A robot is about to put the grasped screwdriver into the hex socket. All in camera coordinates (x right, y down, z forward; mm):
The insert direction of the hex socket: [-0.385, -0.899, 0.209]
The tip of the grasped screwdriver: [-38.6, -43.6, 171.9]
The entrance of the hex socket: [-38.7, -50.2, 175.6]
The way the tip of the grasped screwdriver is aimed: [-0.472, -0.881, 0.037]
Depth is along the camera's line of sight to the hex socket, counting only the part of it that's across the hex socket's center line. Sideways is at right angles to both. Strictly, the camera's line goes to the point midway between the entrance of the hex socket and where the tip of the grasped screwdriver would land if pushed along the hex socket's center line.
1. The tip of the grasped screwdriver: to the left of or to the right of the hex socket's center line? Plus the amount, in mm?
left, 2.7 mm

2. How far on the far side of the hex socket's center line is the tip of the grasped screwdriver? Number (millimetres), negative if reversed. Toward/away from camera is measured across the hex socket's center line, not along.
-2.1

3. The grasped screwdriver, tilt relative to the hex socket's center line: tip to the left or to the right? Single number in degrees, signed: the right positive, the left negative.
-6

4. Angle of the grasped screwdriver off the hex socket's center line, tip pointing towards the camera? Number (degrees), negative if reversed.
9
